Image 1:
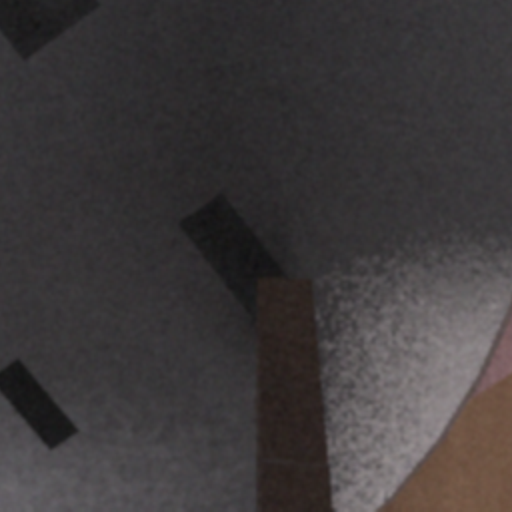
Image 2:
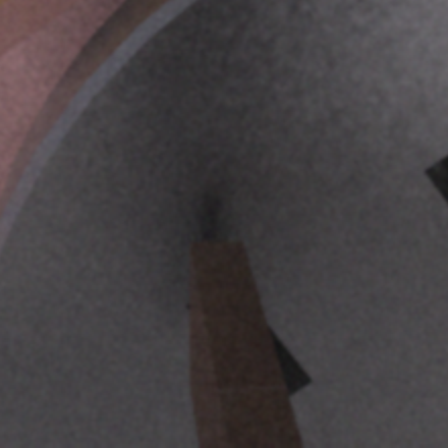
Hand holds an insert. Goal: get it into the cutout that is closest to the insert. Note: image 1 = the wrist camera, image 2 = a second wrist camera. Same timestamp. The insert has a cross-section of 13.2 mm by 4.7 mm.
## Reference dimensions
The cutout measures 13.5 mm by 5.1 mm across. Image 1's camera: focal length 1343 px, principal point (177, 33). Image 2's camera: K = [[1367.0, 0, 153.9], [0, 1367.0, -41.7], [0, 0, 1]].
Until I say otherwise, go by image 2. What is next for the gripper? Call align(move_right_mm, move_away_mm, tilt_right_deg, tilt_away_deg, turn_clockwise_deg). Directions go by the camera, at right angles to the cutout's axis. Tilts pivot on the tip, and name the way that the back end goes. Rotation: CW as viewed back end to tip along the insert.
align(2.7, 6.1, -3, 4, -36)
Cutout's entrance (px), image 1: (243, 263)
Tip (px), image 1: (282, 342)
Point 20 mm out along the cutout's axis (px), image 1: (254, 367)
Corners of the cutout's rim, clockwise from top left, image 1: (177, 223), (222, 192), (308, 303), (263, 332)
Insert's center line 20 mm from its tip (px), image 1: (289, 480)
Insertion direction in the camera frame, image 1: [0.00, -0.24, 0.97]
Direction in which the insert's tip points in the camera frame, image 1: [0.05, -0.31, 0.95]
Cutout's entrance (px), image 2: (249, 343)
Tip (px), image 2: (215, 310)
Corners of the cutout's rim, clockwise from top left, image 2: (184, 305), (229, 275), (313, 381), (269, 410)
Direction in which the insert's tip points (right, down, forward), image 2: [-0.05, -0.18, 0.98]
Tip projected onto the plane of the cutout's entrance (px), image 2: (213, 287)
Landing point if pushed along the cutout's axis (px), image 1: (279, 321)
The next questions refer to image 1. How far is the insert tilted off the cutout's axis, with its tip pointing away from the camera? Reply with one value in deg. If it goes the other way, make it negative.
-4
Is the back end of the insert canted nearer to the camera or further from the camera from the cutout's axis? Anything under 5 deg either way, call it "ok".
ok
